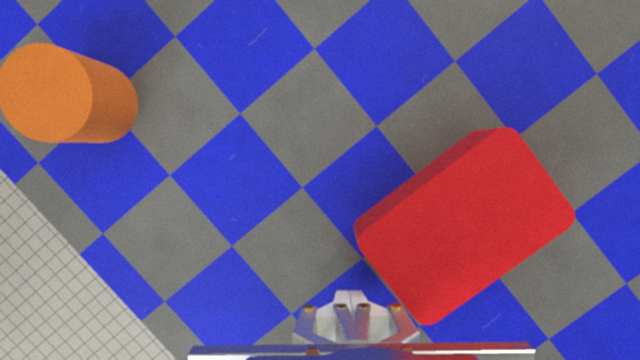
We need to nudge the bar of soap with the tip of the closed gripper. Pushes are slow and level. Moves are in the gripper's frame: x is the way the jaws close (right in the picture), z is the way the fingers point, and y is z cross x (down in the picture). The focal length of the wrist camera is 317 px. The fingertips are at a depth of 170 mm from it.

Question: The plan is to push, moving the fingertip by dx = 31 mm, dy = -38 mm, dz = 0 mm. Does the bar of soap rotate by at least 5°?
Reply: Yes.

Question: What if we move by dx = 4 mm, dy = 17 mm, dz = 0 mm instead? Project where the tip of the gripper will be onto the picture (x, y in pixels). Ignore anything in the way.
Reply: [357, 335]

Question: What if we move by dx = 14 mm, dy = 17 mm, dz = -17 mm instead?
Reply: [381, 356]

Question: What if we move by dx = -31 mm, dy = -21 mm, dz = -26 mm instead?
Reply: [284, 290]
